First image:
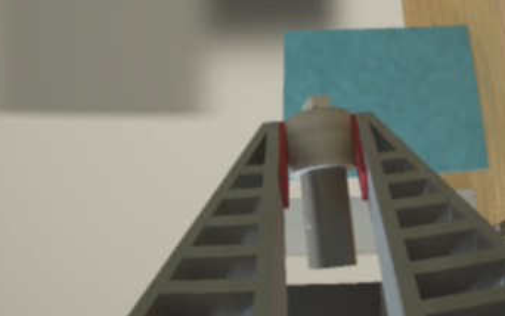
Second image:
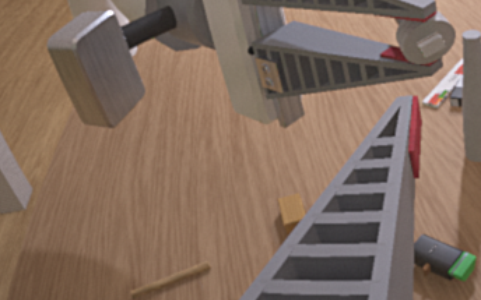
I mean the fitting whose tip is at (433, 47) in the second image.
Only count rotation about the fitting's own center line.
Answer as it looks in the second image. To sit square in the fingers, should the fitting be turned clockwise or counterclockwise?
clockwise
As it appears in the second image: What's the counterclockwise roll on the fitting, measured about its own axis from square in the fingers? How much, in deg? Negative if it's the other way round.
18.9
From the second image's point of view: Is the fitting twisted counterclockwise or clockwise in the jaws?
counterclockwise
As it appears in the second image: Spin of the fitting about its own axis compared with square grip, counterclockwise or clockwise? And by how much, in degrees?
18.9° counterclockwise
